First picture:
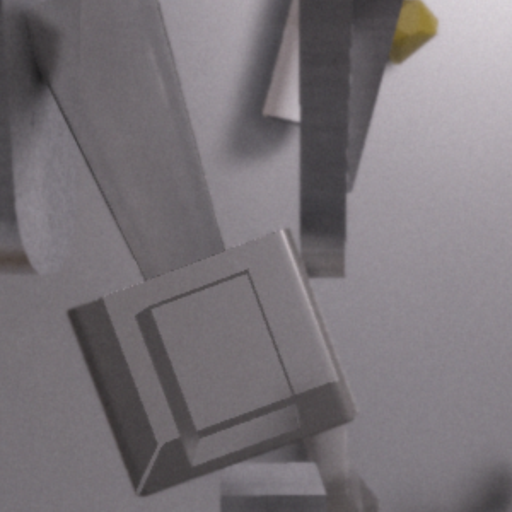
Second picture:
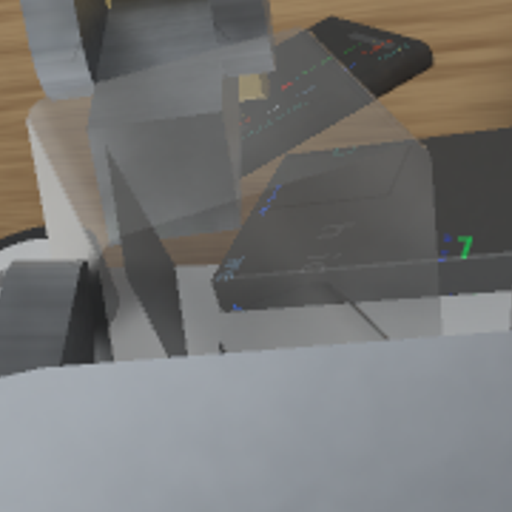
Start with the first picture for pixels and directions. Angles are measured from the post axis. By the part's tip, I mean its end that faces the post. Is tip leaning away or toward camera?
toward
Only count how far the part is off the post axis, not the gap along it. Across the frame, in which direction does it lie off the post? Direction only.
left
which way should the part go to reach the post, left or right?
right
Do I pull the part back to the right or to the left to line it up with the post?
right
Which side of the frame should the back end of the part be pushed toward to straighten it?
Right
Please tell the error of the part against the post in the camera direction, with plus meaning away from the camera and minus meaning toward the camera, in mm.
-2.3 mm
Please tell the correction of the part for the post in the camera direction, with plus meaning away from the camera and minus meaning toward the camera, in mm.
+2.3 mm
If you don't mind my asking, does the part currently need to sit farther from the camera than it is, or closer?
farther
